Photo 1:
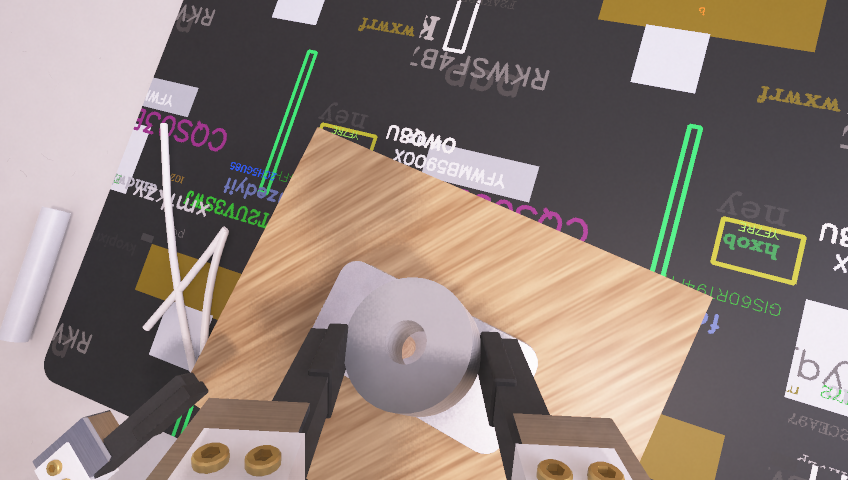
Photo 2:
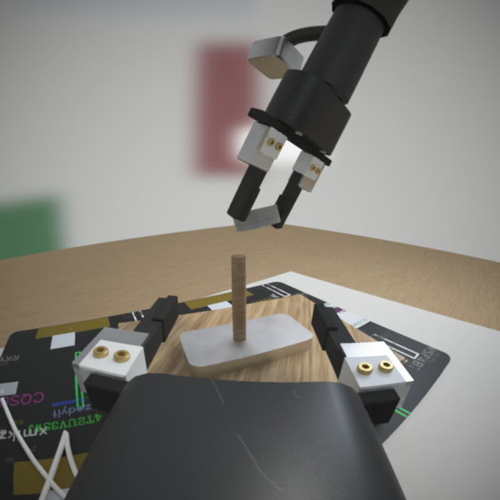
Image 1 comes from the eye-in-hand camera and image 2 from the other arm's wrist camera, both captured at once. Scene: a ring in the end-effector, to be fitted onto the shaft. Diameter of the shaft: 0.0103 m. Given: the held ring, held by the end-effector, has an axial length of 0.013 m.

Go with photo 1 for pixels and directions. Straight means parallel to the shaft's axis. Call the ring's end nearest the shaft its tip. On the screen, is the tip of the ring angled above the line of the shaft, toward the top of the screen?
No
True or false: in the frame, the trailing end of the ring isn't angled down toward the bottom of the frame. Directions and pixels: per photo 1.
True
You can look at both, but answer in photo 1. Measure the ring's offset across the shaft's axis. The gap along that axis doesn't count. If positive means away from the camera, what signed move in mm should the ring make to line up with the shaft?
+25 mm
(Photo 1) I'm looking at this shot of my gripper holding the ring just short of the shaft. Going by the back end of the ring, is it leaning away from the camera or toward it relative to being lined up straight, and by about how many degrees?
Away from the camera, 3°
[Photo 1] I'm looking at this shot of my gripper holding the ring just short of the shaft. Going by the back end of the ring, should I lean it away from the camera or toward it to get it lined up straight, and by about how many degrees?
Toward the camera, 3°
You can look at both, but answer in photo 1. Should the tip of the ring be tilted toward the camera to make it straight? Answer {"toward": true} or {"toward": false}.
{"toward": false}
